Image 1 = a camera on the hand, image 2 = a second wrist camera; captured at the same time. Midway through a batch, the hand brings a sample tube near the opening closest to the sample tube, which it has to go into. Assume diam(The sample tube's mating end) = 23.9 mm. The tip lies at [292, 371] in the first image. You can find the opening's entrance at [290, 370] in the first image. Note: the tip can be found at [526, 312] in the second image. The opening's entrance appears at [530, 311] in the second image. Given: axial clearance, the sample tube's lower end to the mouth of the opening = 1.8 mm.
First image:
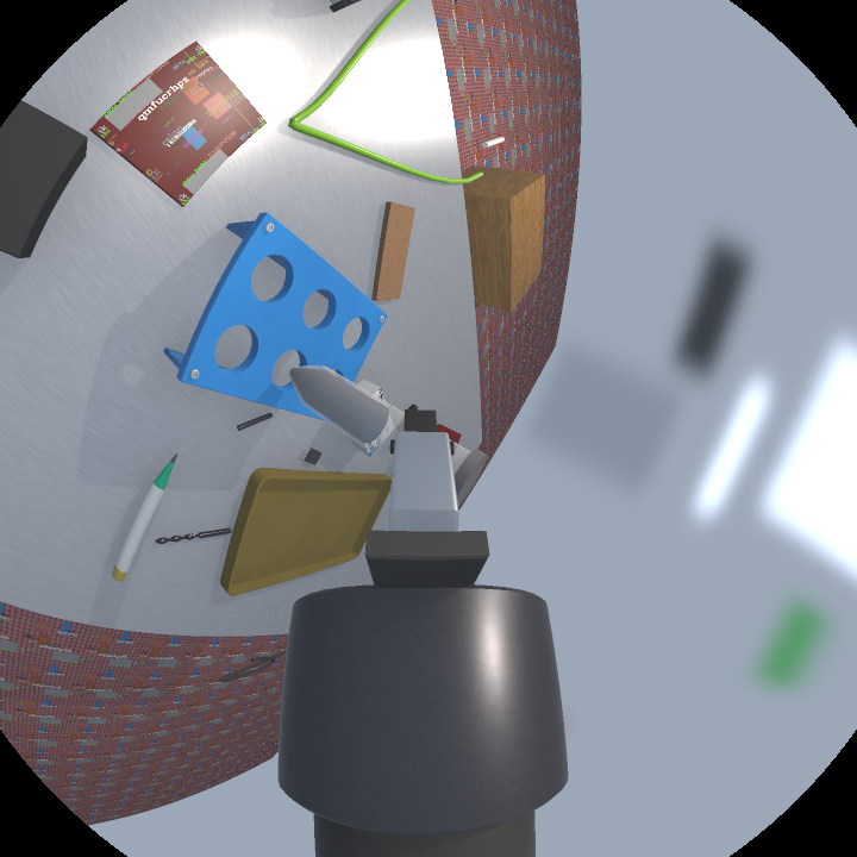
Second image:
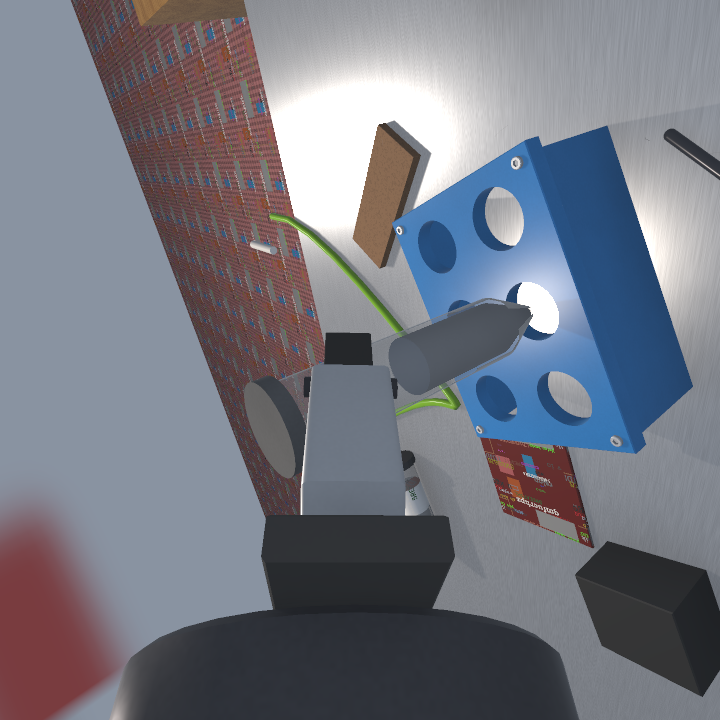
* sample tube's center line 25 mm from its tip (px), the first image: [320, 389]
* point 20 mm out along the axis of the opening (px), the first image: [310, 382]
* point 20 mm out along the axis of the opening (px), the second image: [498, 330]
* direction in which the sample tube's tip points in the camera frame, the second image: [0.79, -0.33, 0.51]
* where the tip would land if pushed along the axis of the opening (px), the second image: [529, 311]
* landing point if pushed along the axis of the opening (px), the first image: [290, 370]
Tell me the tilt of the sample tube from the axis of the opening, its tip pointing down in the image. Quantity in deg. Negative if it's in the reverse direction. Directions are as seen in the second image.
+3
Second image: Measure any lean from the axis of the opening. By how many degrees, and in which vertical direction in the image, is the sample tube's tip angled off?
3° down
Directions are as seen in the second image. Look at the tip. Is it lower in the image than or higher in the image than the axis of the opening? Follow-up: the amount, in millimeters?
higher, 0.5 mm
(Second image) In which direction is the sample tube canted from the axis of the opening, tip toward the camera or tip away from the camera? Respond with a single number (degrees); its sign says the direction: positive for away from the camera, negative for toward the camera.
+4
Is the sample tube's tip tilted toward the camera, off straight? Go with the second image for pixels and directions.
No.
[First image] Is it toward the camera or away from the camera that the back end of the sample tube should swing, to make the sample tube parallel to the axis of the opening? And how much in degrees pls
toward, 5°
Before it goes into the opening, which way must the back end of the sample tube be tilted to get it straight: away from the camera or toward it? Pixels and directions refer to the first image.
The back end must be tilted 5° toward the camera.
